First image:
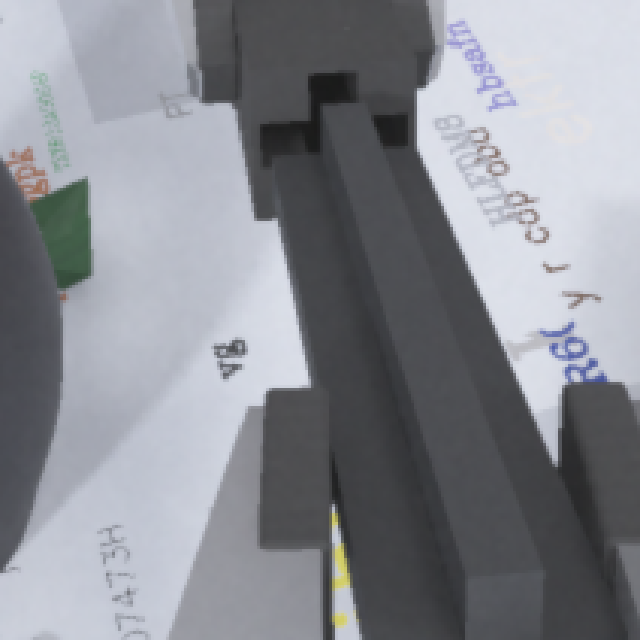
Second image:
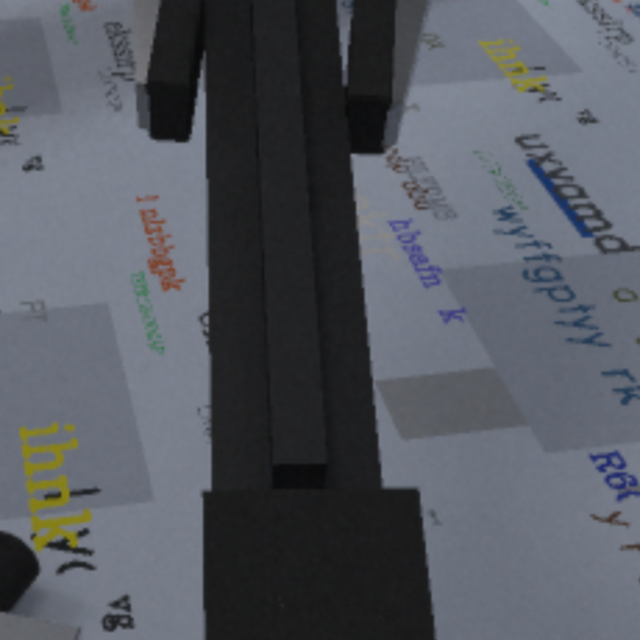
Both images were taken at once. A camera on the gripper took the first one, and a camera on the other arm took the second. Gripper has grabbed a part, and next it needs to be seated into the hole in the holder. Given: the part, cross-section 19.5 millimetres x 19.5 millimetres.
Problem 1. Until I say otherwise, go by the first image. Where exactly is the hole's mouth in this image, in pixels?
(334, 141)
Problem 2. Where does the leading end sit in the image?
(344, 170)
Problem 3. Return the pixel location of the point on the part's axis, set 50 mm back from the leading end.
(413, 390)
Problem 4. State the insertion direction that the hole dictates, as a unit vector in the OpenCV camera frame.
[-0.11, -0.36, 0.93]
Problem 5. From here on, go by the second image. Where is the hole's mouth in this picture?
(304, 536)
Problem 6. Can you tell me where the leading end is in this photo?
(296, 505)
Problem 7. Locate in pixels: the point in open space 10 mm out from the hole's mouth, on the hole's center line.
(300, 458)
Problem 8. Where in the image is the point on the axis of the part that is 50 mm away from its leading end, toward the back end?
(278, 176)
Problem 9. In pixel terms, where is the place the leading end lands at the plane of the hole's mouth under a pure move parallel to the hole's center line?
(298, 544)
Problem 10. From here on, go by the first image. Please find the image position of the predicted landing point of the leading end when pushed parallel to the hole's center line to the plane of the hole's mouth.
(339, 154)
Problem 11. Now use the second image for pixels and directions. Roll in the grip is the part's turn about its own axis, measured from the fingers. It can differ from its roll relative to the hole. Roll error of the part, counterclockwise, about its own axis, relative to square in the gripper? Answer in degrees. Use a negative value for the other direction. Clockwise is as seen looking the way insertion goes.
0.0
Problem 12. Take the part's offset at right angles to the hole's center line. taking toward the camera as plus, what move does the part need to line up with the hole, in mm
+2.0 mm
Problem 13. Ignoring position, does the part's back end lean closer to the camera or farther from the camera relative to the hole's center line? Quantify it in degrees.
0.0 degrees
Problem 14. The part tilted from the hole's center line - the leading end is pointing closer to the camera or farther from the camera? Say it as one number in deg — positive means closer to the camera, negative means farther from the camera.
0.0
